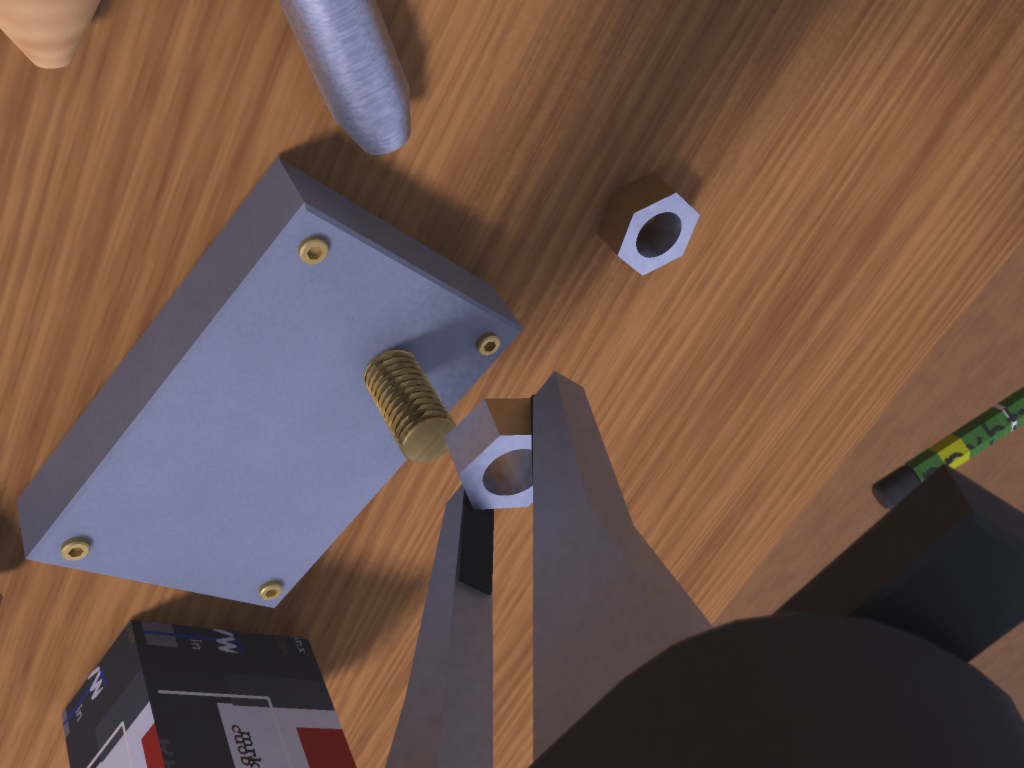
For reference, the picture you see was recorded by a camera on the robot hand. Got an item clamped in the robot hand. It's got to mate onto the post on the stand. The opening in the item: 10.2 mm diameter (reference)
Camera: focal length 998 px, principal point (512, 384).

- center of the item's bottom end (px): (498, 434)
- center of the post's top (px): (430, 441)
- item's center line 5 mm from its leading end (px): (507, 456)
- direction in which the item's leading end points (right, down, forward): [-0.31, -0.65, 0.69]
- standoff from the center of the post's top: 5.5 mm
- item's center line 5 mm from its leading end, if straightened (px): (511, 455)

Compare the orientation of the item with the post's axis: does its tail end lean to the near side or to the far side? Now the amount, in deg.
near side, 2.6°

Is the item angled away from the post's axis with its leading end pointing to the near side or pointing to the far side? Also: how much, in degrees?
far side, 2.6°

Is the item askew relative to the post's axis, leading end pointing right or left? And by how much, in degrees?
right, 7.3°

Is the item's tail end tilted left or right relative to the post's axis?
left
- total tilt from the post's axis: 7.7°
